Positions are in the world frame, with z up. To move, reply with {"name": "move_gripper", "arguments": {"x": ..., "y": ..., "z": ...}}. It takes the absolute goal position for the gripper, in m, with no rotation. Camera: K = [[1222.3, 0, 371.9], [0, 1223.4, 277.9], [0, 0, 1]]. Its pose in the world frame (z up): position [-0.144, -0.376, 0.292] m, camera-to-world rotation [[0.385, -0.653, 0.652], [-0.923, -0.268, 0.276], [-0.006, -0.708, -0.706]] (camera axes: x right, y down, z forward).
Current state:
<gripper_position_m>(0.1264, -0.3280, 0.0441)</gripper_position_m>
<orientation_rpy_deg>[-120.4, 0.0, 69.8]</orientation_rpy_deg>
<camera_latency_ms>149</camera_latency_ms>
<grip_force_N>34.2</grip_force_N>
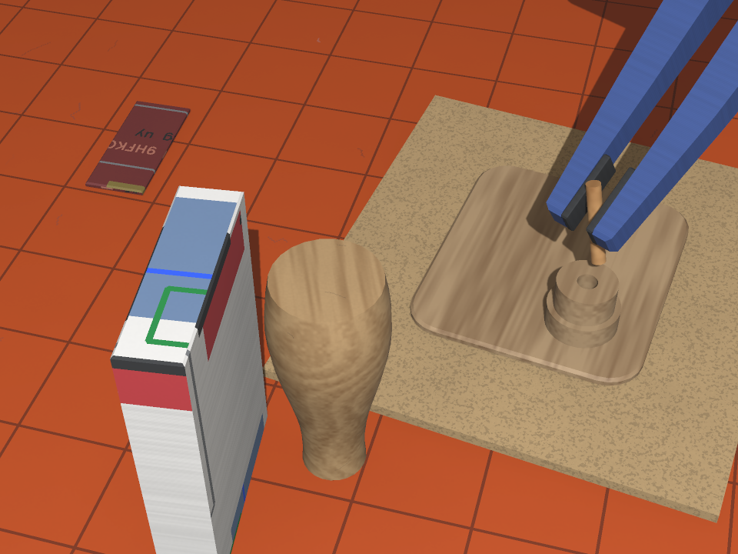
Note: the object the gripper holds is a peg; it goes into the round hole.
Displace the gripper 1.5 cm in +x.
{"name": "move_gripper", "arguments": {"x": 0.1414, "y": -0.3280, "z": 0.0441}}
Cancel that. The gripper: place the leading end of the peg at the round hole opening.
{"name": "move_gripper", "arguments": {"x": 0.1221, "y": -0.3264, "z": 0.0385}}
